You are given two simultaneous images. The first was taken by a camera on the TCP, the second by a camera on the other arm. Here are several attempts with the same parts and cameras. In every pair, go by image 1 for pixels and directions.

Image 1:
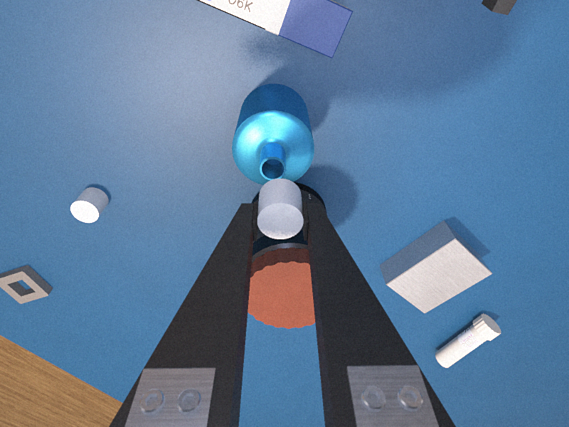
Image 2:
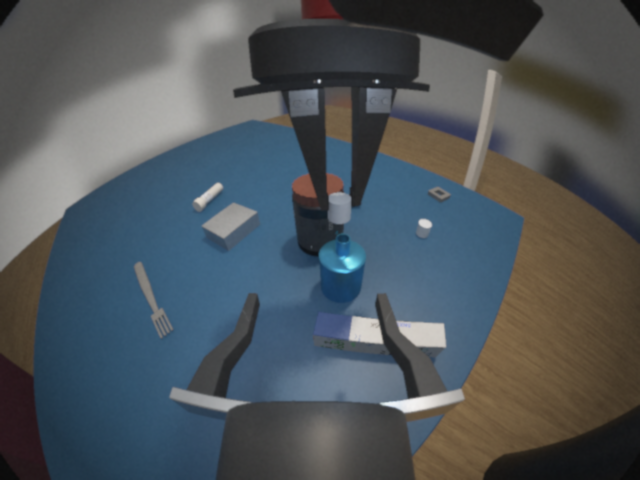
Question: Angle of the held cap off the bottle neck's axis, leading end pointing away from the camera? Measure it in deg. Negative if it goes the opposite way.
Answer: -2
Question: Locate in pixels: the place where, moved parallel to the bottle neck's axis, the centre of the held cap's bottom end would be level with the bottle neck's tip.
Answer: (280,171)
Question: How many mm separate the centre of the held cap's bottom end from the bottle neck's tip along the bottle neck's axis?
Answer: 23.0 mm

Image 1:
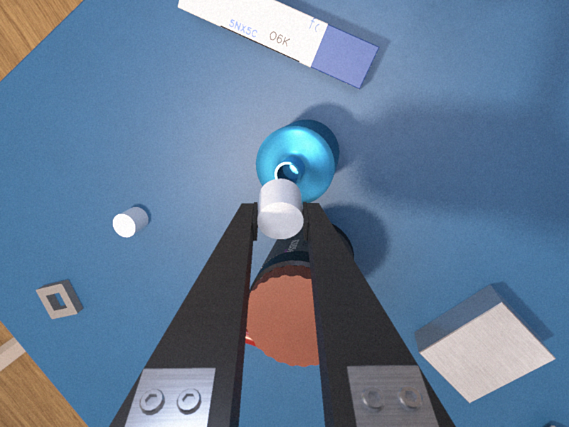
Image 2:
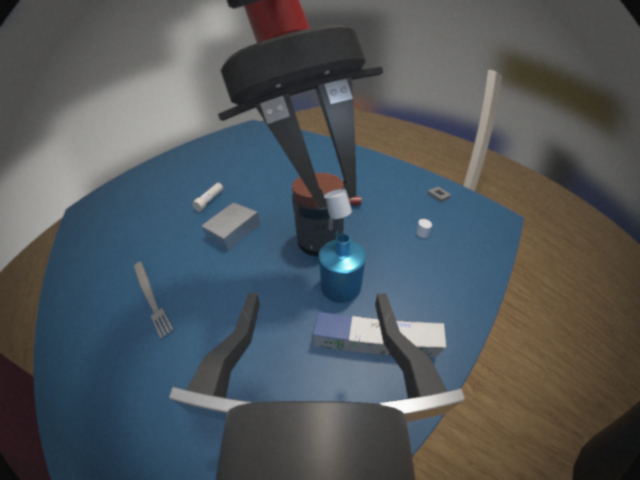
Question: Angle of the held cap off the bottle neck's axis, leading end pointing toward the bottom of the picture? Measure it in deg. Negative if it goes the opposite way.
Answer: -17
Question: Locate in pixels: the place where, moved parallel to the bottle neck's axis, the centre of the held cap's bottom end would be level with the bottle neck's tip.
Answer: (289,183)
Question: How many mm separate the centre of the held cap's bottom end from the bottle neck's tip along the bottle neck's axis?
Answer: 24.3 mm

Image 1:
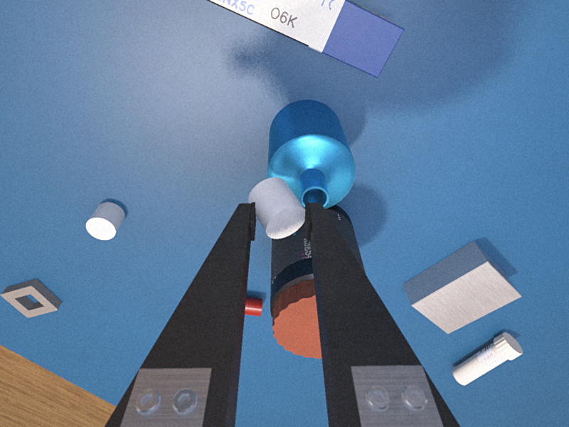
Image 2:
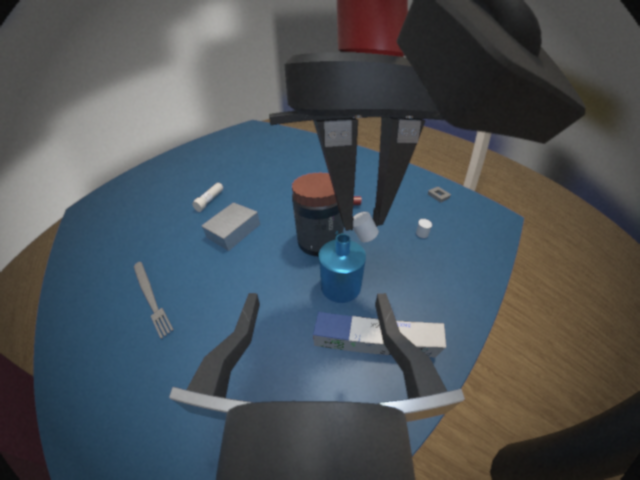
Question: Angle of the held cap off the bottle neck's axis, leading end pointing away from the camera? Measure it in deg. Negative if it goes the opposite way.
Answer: -16
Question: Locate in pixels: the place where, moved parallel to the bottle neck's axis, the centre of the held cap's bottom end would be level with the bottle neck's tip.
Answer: (267,187)
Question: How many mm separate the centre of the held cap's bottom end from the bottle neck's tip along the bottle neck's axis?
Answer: 4.7 mm

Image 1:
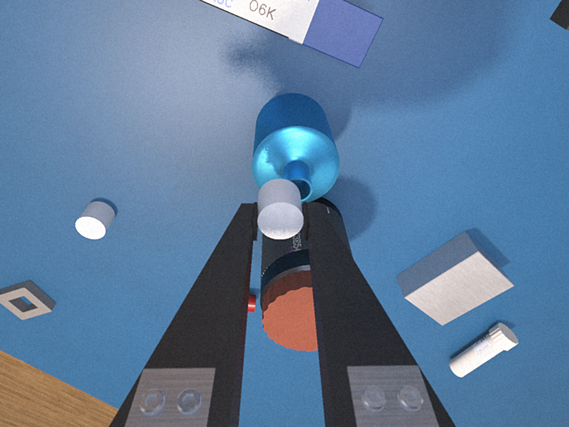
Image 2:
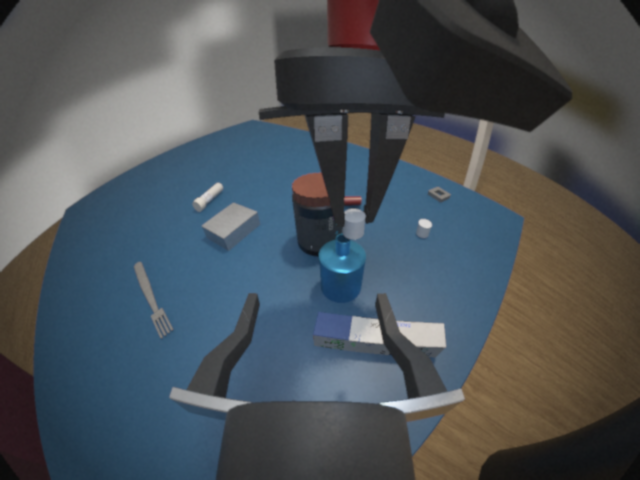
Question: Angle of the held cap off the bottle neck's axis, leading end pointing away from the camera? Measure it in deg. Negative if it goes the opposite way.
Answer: 0
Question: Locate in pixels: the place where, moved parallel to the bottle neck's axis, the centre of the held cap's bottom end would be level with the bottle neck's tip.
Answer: (279,189)
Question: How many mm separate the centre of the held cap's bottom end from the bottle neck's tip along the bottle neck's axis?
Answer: 5.7 mm
